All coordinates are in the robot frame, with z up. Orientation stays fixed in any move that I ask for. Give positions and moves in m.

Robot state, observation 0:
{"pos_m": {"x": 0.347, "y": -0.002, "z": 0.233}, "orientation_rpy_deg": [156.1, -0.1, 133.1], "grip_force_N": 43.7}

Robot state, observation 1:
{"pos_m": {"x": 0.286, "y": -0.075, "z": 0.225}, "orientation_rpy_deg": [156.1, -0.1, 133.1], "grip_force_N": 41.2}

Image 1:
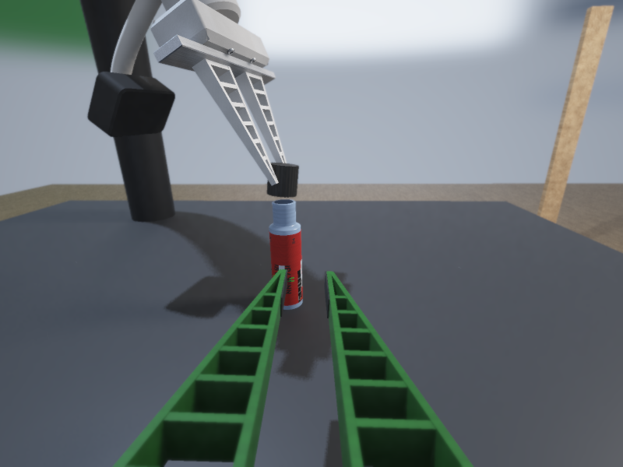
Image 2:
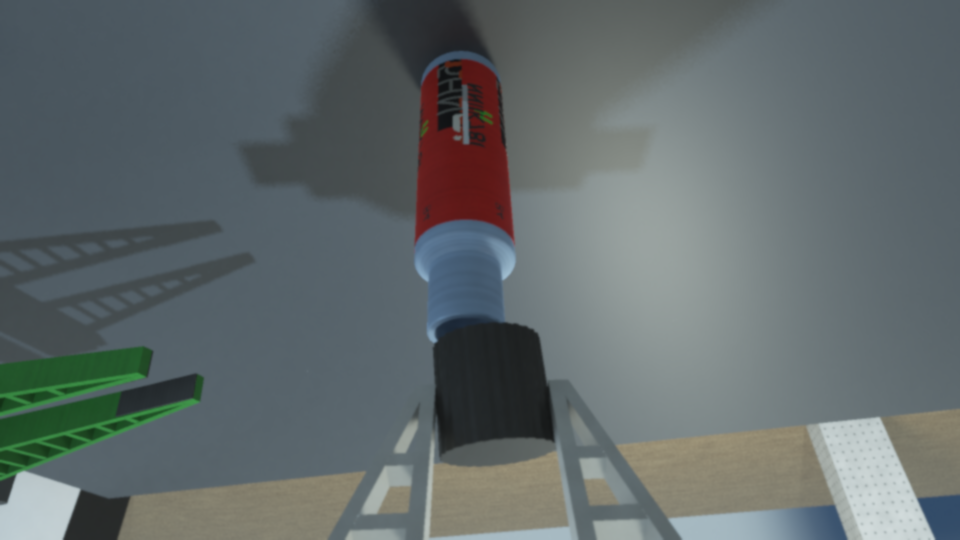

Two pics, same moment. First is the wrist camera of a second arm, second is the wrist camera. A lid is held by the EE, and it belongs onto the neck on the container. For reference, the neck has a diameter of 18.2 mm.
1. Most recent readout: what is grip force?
41.2 N
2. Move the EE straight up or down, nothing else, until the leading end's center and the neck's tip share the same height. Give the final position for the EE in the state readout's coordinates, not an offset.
{"x": 0.286, "y": -0.075, "z": 0.220}
